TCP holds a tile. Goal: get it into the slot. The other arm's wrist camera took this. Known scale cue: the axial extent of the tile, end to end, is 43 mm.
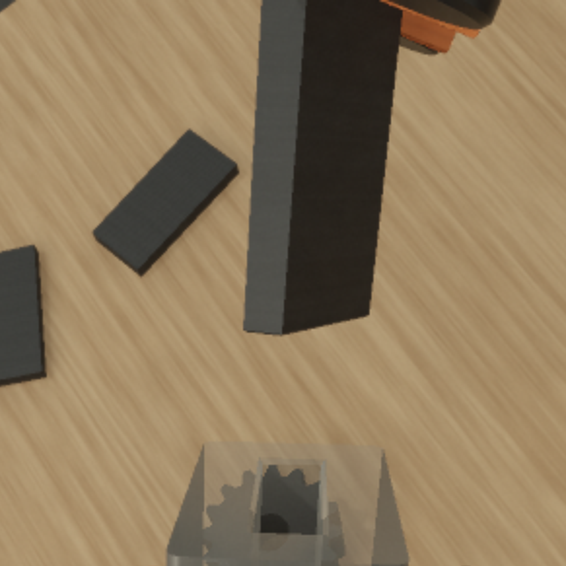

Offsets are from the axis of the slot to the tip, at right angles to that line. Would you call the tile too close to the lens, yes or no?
No

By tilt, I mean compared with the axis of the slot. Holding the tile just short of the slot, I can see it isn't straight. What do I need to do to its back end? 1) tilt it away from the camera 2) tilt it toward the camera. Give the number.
2

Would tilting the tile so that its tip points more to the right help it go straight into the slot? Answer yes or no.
yes

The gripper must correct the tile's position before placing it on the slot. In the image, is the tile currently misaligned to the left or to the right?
To the right
